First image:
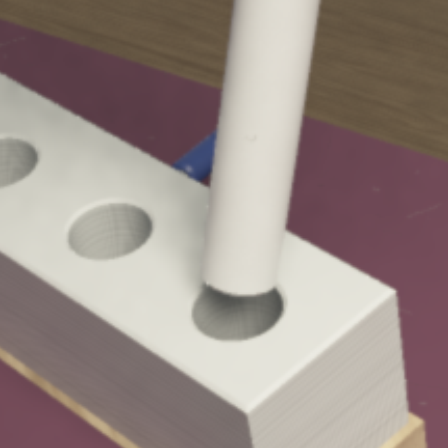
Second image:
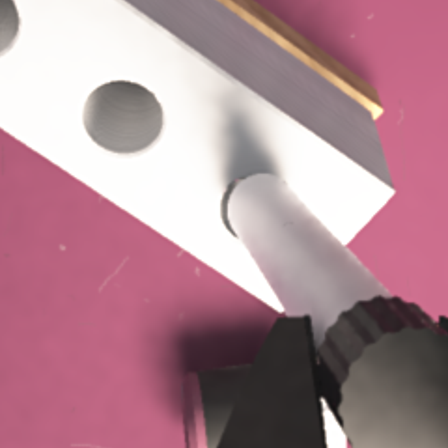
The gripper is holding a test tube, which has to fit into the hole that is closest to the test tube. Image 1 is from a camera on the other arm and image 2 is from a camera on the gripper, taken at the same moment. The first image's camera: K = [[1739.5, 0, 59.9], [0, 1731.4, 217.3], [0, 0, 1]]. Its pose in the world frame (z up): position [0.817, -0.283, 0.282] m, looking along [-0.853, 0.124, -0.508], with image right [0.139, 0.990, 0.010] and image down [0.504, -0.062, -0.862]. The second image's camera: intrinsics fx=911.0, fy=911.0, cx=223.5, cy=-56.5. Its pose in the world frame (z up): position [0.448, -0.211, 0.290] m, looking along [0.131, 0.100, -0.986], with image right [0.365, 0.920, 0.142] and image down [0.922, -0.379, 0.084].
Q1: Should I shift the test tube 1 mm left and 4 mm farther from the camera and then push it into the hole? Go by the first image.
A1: Not yet. That move goes the wrong way. Swing the test tube's rear end 15.7° left and 12.8° closer to the camera, pivoting on its tip. Move the test tube 1 mm left and 4 mm closer to the camera. Then guide it straight in.
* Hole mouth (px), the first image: (236, 305)
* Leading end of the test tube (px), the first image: (237, 279)
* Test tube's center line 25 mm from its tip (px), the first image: (253, 167)
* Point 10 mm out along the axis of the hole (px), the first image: (230, 269)
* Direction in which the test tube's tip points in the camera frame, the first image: [-0.07, 0.89, 0.46]
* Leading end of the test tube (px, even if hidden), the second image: (260, 206)
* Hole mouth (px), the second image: (259, 212)
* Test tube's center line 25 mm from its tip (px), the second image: (289, 244)
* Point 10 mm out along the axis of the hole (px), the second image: (260, 238)
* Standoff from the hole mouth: 4 mm
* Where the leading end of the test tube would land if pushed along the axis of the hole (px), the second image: (260, 197)
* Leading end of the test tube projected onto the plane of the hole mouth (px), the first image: (240, 292)

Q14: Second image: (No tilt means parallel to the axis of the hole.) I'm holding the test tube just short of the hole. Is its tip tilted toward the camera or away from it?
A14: Away from the camera.

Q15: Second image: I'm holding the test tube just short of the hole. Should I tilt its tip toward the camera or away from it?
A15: Toward the camera.

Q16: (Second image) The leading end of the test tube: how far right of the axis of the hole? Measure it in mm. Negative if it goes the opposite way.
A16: 0

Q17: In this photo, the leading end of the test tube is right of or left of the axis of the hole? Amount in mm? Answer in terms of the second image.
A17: 0 mm
